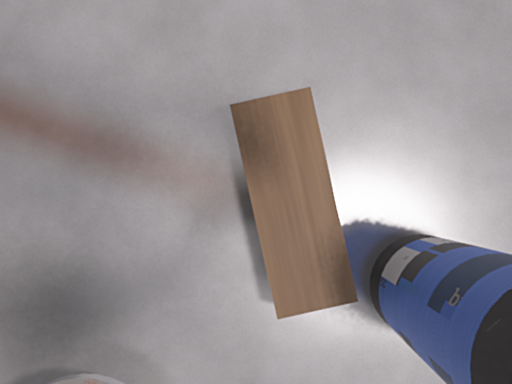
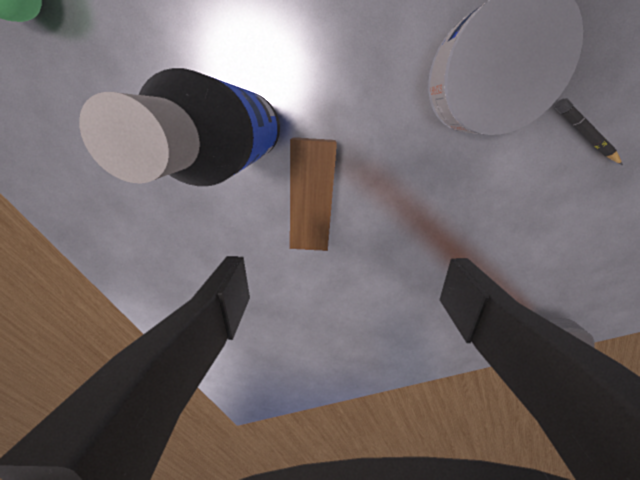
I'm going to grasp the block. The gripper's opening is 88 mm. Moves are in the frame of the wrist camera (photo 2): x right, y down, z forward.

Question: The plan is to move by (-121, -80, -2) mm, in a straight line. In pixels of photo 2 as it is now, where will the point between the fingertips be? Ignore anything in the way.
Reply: (69, 97)

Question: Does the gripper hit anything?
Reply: Yes

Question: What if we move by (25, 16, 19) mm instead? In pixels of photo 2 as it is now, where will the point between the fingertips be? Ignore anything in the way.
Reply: (390, 304)

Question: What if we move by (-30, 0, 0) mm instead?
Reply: (278, 278)
